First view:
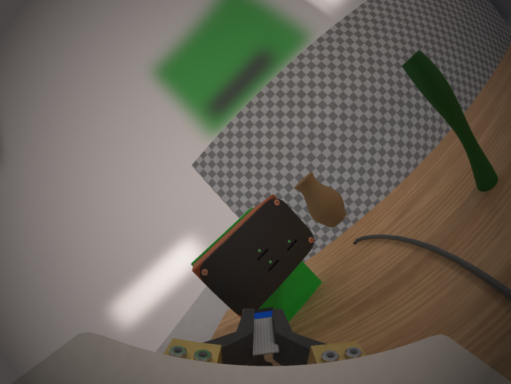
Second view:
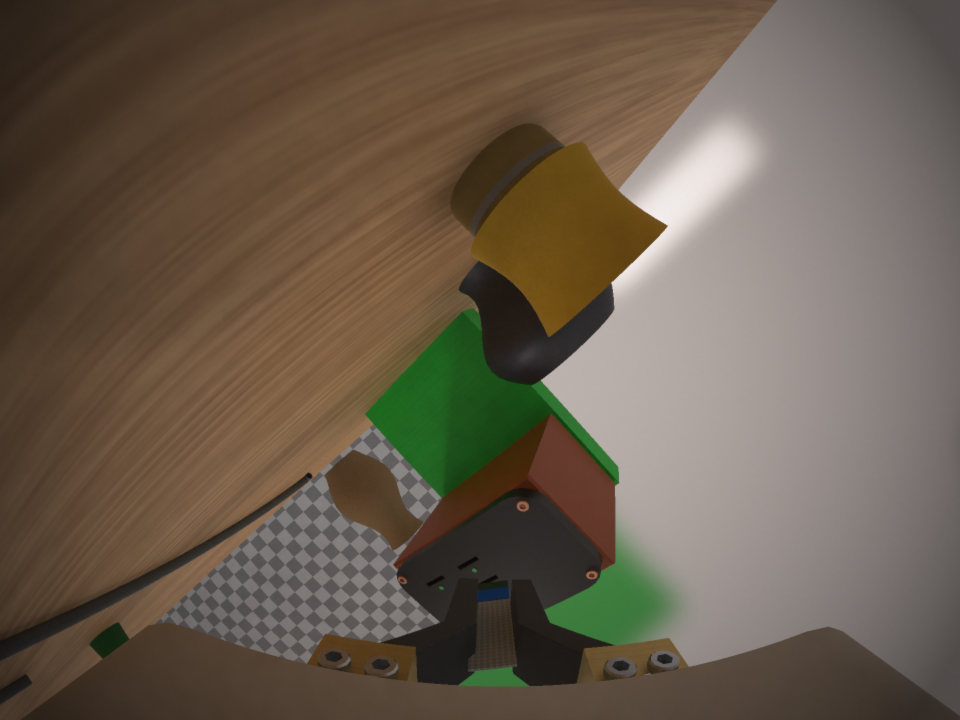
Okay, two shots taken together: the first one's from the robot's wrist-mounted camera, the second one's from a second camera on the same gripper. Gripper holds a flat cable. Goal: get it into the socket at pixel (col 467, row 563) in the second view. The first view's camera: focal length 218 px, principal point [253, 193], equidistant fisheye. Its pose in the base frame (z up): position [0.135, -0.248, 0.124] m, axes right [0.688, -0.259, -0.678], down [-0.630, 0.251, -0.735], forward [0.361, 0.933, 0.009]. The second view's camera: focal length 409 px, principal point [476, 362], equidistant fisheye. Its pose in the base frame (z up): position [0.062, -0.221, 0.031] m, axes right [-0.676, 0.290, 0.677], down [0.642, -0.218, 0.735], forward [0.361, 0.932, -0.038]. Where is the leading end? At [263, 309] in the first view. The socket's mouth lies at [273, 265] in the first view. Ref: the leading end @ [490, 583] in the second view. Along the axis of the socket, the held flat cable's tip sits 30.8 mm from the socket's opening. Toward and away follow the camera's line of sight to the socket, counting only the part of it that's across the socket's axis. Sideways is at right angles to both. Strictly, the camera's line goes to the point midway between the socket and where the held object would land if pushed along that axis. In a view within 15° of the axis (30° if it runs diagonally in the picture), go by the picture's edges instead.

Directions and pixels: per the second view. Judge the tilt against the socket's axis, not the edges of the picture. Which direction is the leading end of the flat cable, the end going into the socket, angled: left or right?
left
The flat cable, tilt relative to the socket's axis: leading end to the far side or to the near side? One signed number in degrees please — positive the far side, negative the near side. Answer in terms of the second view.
19
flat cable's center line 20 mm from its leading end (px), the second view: [491, 622]
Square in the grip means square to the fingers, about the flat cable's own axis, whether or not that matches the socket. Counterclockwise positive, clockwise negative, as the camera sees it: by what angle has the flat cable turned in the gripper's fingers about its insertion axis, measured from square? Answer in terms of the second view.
11°
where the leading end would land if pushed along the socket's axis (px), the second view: [513, 525]
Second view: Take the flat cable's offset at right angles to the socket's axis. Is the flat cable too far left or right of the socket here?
right
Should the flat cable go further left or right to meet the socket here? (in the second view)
left
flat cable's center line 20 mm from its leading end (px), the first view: [264, 329]
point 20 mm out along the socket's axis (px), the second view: [450, 597]
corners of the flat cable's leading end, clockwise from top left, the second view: [472, 584], [507, 579], [507, 583], [472, 587]
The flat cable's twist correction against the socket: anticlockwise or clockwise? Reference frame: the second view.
The twist correction is anticlockwise.
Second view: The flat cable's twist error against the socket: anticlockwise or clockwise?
The twist error is clockwise.
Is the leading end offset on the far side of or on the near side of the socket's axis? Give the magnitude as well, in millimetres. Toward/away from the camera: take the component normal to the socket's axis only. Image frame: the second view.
26 mm to the near side
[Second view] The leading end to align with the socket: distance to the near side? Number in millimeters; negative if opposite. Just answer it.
-26
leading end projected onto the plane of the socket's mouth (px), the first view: [249, 297]
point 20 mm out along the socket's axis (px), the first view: [285, 267]
